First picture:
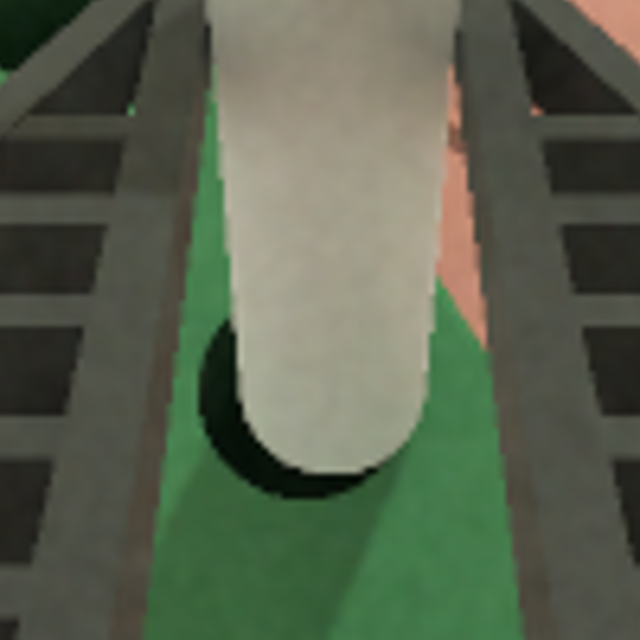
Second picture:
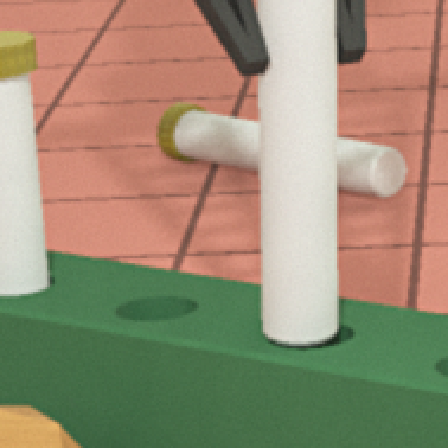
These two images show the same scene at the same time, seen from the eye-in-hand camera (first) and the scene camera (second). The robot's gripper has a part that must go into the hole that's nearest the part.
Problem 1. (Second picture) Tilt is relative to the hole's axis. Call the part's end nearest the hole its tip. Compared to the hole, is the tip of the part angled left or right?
Left.
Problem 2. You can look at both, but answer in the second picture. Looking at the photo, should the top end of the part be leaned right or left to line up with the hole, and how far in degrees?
Left, 3°
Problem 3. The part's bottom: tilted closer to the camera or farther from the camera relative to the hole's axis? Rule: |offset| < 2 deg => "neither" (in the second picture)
farther
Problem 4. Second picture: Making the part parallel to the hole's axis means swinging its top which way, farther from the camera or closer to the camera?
farther
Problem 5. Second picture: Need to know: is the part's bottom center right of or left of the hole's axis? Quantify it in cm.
left, 0.19 cm
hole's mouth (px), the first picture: (305, 389)
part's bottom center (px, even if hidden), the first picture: (332, 387)
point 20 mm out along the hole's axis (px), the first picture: (307, 309)
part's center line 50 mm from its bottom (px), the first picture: (332, 61)
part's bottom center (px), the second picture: (300, 333)
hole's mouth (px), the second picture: (311, 335)
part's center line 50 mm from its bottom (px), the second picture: (297, 58)
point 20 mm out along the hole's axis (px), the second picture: (304, 225)
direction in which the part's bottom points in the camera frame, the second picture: [0.02, 0.92, 0.40]
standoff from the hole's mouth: 0.08 cm
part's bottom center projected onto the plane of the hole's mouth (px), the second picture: (300, 337)
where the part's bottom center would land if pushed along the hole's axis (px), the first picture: (332, 390)
